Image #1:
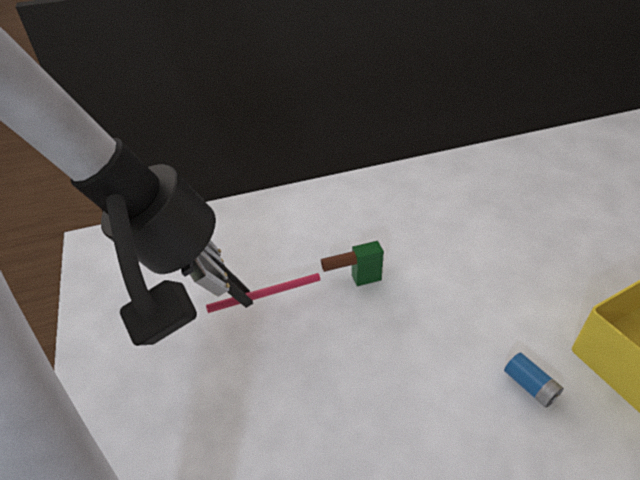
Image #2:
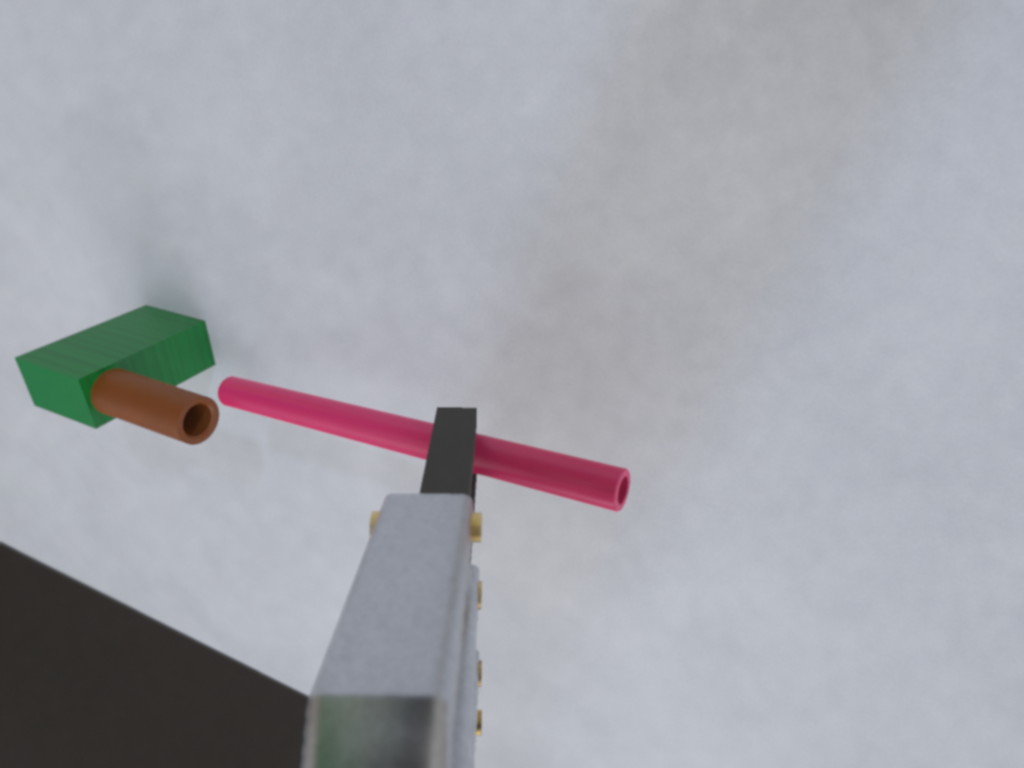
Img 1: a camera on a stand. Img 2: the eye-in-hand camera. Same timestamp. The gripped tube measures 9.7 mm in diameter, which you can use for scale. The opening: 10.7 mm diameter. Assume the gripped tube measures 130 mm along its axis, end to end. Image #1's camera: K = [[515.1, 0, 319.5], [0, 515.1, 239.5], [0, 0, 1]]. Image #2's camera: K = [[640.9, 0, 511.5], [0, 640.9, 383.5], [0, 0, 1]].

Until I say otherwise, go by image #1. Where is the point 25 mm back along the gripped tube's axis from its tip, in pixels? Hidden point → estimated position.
(298, 282)
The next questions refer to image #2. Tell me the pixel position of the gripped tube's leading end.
(231, 391)
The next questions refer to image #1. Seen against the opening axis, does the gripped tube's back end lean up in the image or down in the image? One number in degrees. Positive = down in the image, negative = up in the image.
2
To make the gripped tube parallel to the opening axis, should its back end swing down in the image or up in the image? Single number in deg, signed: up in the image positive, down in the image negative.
2
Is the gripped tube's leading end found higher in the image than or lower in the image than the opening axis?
lower
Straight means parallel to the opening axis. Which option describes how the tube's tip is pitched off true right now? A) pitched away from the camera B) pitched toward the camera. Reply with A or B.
A
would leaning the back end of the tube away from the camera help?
yes
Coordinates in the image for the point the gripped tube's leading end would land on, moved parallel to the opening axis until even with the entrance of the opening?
(324, 275)
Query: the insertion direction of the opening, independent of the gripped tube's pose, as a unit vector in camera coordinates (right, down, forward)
[0.96, -0.22, 0.19]
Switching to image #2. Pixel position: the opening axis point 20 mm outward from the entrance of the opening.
(247, 437)
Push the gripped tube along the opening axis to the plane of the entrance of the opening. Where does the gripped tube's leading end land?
(214, 386)
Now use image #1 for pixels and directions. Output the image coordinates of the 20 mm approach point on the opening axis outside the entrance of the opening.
(305, 269)
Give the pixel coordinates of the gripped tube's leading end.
(318, 276)
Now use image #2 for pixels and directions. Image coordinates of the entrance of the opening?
(199, 420)
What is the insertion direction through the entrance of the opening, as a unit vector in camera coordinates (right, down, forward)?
[-0.91, -0.23, 0.35]
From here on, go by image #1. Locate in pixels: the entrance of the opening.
(322, 265)
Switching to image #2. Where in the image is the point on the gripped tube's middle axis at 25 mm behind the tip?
(286, 405)
